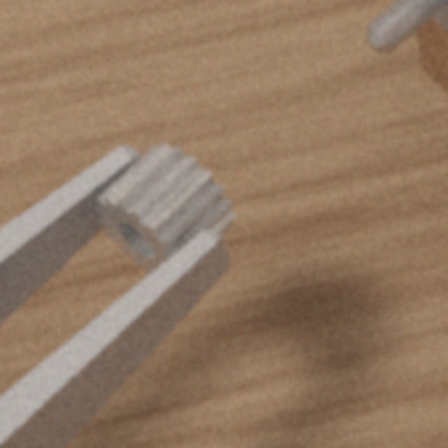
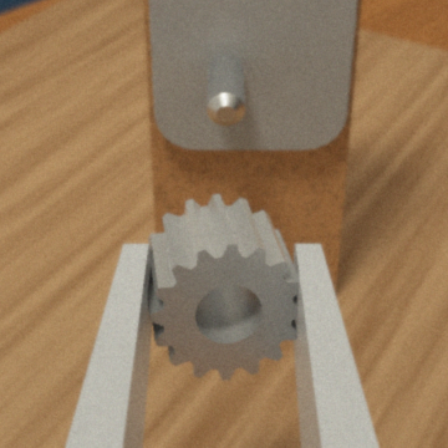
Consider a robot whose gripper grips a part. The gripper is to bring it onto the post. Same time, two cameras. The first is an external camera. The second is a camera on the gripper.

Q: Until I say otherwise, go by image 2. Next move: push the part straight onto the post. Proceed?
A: No. Swing the part's back end 7.8 degrees left and 11.5 degrees away from the camera, pivoting on its leading end. Shift the part 2.0 mm right and 1.9 mm away from the camera. Then slide it straight on.
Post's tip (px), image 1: (372, 46)
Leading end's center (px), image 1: (193, 185)
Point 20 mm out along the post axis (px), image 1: (299, 110)
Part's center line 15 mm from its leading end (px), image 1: (139, 236)
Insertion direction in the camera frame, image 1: [0.70, -0.63, 0.35]
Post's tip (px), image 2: (226, 114)
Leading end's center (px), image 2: (214, 258)
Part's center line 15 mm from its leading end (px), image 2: (228, 310)
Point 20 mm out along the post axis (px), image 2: (226, 173)
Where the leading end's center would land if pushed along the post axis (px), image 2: (215, 106)
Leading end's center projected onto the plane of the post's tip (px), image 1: (364, 36)
